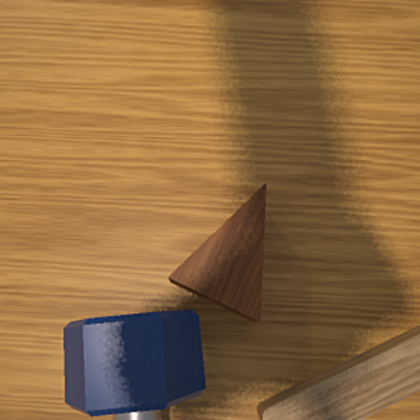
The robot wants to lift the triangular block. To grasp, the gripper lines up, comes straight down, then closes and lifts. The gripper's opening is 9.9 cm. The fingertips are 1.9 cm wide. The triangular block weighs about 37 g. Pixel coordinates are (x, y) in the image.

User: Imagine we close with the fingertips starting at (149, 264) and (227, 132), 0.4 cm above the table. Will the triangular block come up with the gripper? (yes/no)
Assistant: no
